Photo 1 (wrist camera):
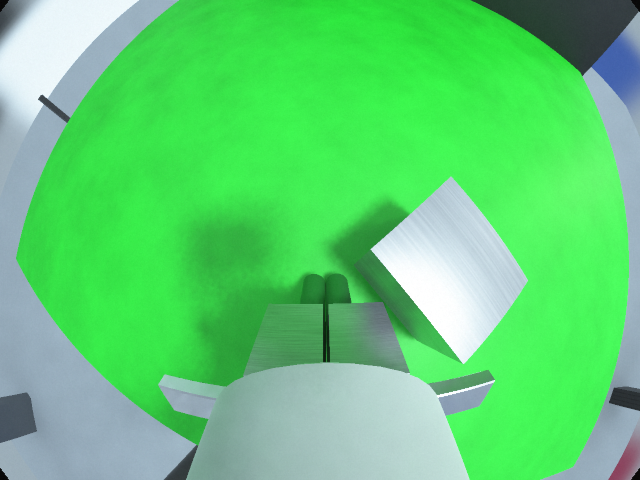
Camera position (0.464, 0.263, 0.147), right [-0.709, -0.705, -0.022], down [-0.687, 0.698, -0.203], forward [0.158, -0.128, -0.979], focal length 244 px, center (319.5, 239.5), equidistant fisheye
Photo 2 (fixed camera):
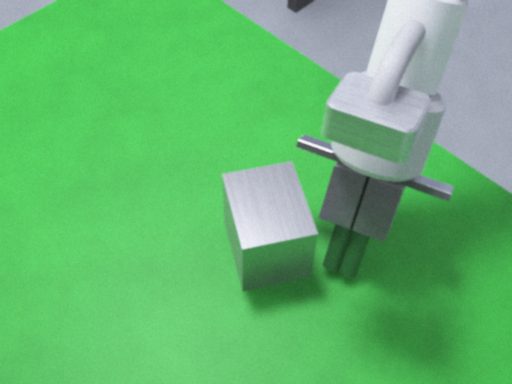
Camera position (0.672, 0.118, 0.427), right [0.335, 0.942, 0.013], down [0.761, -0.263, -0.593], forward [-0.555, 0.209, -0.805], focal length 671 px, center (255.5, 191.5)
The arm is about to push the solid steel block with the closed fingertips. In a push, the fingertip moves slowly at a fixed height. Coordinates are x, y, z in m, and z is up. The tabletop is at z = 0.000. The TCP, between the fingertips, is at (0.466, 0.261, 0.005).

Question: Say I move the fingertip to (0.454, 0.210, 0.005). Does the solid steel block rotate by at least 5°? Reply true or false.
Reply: true
